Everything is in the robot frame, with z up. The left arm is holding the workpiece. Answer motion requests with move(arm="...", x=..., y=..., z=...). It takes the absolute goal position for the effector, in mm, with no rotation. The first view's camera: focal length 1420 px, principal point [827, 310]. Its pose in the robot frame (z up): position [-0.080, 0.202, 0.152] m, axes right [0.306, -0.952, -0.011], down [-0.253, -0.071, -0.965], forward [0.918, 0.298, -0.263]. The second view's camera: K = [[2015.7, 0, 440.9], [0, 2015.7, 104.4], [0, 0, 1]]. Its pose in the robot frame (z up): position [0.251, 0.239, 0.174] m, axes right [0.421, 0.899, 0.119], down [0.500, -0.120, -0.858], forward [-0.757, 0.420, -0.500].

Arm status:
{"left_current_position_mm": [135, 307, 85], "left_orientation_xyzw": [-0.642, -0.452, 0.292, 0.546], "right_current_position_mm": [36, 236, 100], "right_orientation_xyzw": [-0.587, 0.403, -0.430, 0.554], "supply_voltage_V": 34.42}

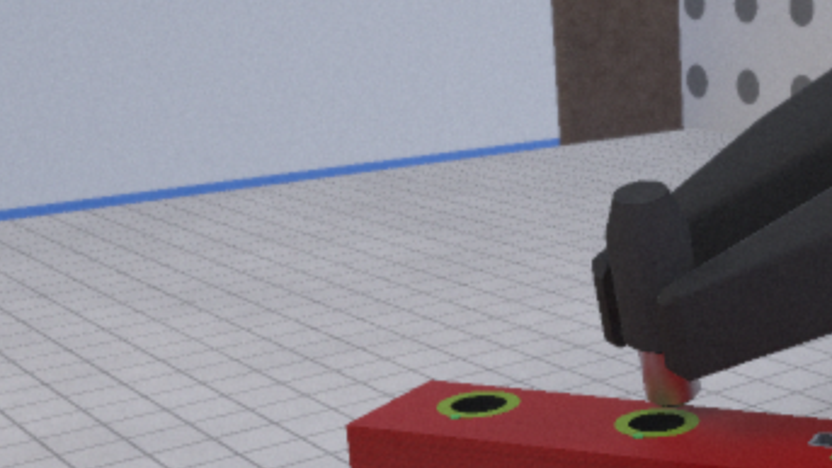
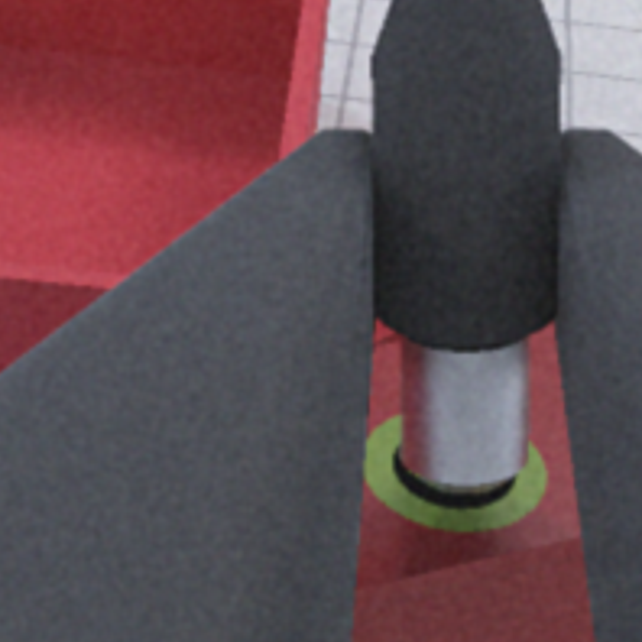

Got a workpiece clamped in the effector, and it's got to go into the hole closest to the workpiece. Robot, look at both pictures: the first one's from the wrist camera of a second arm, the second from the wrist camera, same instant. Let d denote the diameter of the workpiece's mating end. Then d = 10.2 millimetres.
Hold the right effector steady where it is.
move(arm="right", x=36, y=236, z=100)
